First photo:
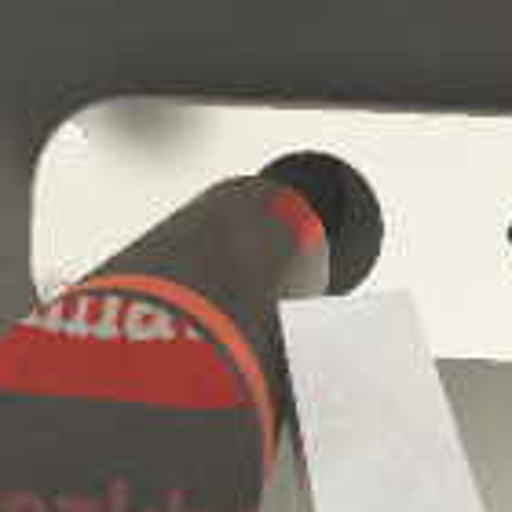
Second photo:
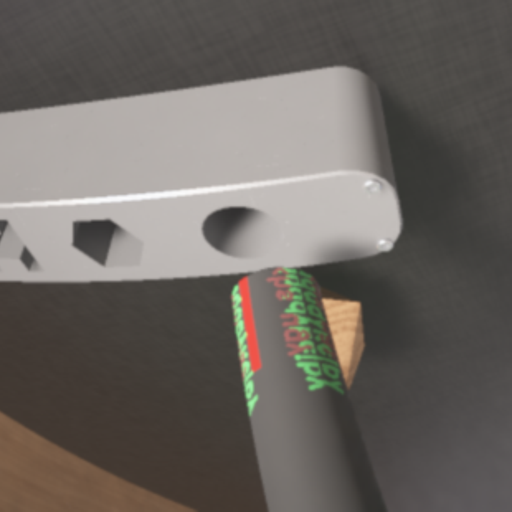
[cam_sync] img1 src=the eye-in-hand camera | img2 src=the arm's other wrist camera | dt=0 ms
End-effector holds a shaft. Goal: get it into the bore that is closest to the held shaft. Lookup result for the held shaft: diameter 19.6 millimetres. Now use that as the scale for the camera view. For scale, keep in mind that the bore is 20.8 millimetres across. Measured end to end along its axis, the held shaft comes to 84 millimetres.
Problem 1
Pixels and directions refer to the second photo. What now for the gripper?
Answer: Swing the shaft's back end 8.6 deg left and 4.2 deg away from the camera, pivoting on its leading end. Shift the shaft 8.2 mm left and 4.3 mm away from the camera. Then push it straight in.
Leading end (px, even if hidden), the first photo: (252, 254)
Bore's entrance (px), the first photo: (310, 226)
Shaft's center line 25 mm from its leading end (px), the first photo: (226, 290)
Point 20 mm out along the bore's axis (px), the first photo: (326, 245)
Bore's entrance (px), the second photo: (242, 233)
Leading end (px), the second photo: (275, 288)
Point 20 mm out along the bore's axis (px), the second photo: (238, 299)
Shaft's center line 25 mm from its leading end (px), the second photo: (294, 383)
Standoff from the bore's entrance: 19.1 mm
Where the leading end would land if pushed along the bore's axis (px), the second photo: (276, 226)
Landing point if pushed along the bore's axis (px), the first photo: (245, 234)
